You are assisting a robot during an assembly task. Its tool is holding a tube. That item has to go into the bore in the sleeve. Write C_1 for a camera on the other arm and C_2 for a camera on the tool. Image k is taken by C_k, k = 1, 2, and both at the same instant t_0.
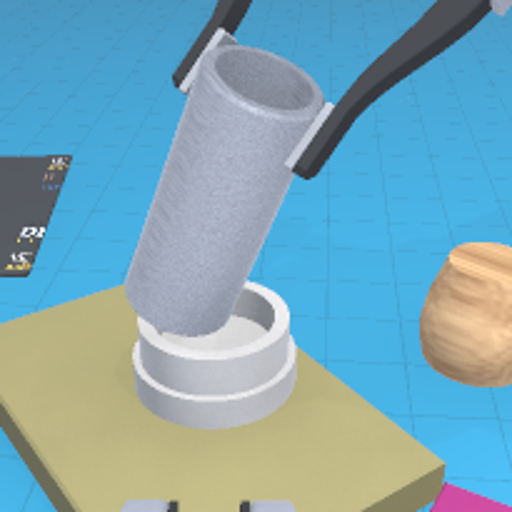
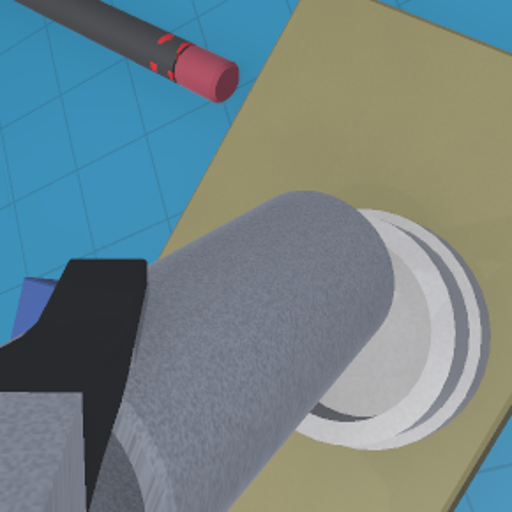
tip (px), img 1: [179, 295]
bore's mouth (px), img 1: [214, 315]
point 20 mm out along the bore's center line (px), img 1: [212, 250]
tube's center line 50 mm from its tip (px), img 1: [238, 146]
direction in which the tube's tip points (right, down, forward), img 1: [-0.35, 0.75, 0.57]
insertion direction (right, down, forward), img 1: [-0.02, 0.90, 0.45]
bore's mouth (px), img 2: [337, 324]
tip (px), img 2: [311, 271]
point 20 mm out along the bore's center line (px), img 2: [292, 323]
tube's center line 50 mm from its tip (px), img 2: [154, 399]
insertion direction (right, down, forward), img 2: [0.51, 0.21, 0.83]
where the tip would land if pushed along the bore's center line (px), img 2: [323, 273]
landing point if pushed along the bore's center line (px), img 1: [180, 313]
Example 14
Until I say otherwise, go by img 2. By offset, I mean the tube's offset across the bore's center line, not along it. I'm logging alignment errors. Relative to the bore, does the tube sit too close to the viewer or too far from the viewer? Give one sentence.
It sits too far from the viewer.
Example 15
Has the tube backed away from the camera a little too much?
Yes
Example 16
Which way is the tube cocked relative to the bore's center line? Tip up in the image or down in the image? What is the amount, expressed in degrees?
up, 22°
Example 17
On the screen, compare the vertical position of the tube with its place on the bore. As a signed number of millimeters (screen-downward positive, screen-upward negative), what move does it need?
+8.7 mm
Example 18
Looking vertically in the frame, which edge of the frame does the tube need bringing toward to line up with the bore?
The bottom edge
